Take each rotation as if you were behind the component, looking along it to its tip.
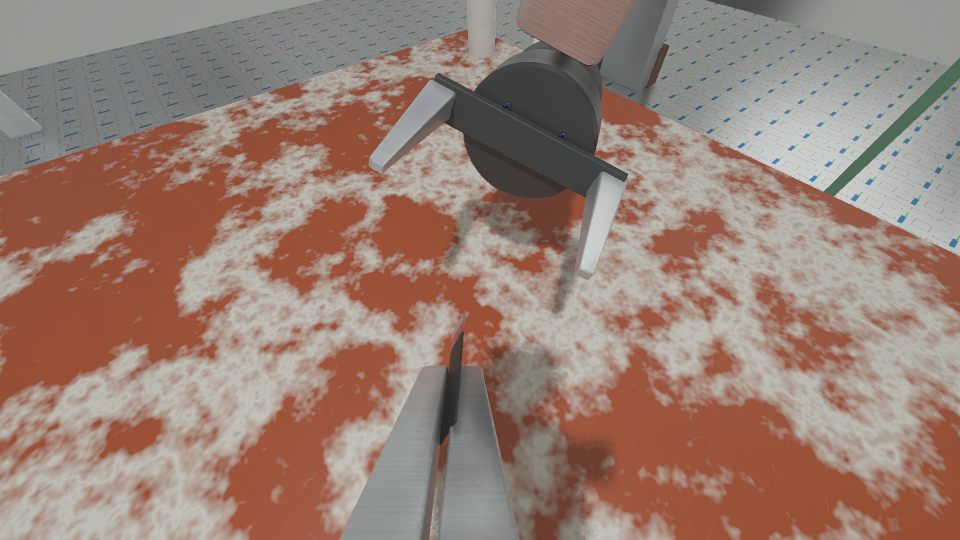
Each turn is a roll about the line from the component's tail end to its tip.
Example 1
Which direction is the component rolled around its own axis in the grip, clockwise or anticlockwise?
clockwise
